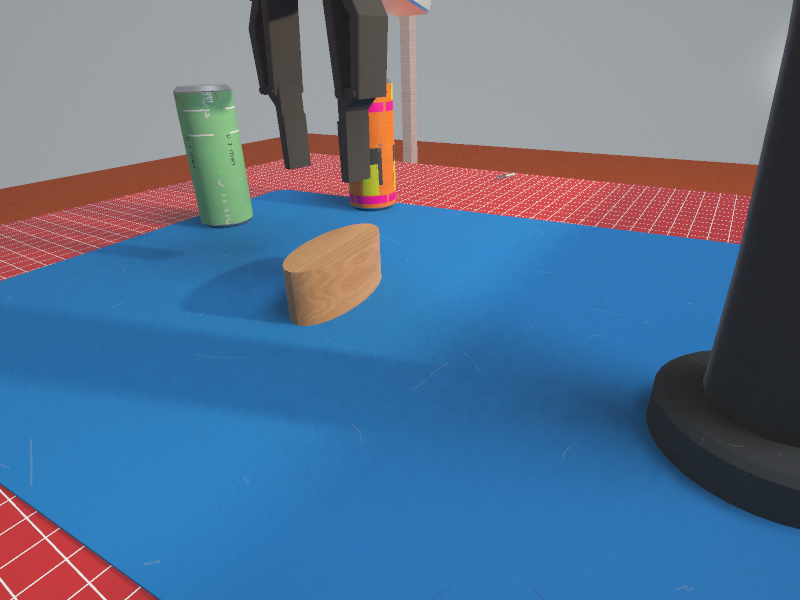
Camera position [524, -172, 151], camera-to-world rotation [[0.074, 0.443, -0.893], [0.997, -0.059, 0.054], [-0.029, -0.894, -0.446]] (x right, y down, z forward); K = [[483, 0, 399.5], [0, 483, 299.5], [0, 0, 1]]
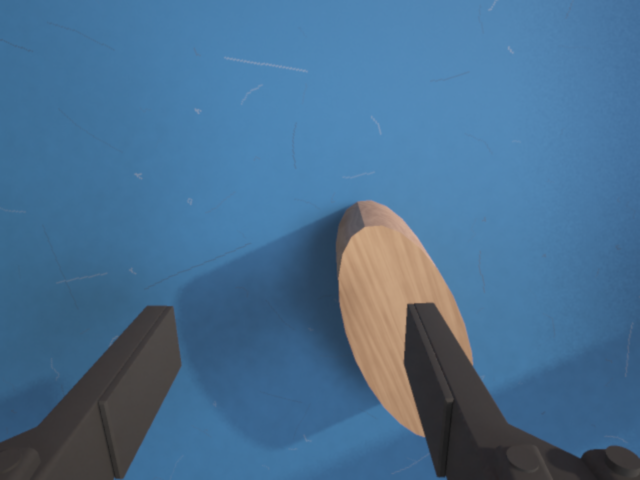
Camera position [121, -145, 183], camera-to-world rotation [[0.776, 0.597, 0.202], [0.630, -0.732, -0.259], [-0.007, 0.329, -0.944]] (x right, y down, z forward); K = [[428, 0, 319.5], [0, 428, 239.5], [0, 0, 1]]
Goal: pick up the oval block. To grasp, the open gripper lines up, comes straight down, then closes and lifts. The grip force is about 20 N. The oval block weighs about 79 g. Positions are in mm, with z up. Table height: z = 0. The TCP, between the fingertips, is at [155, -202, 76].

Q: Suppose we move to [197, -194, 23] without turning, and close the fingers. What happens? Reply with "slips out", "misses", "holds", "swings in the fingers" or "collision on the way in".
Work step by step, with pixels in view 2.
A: Open fingertips: [312, 308] and [468, 307]
Their height above the table: 23 mm
Way in: clear.
The fingers overlap it by 14 mm from their tips.
Width at the pads: 50 mm
Once gripped, the pads press on it about 10° from head-on.
Weight: about 79 g
Center of mass: [401, 318], 8 mm horizontally from the middle of where it's gripped
The pads can hold that.
Answer: holds

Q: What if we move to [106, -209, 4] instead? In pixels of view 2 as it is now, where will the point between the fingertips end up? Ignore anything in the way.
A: [202, 191]

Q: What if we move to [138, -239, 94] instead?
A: [148, 427]
